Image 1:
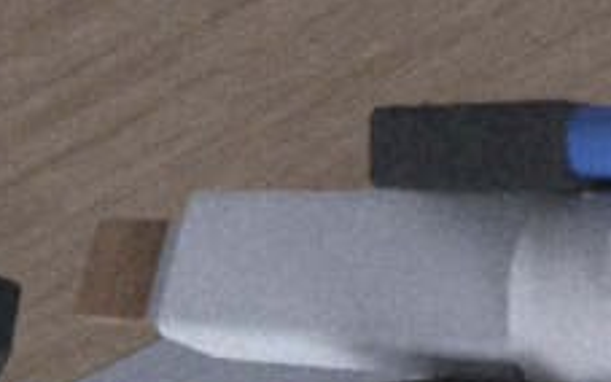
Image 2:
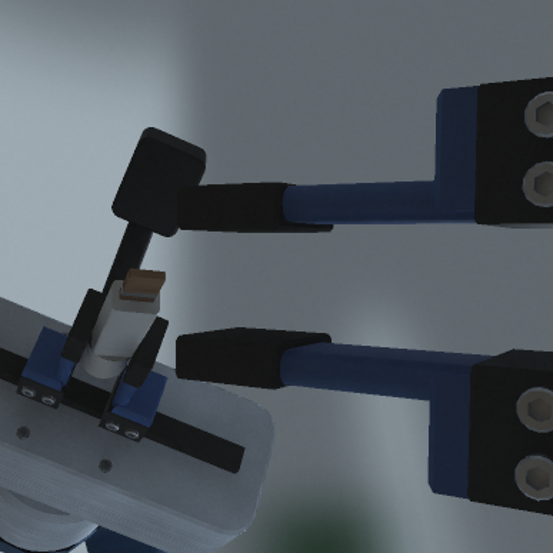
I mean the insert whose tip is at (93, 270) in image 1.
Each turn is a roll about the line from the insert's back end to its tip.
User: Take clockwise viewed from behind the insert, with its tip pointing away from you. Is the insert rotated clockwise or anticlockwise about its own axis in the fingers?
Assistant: Clockwise

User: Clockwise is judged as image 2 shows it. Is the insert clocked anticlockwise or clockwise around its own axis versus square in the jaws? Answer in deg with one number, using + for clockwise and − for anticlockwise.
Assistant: -19
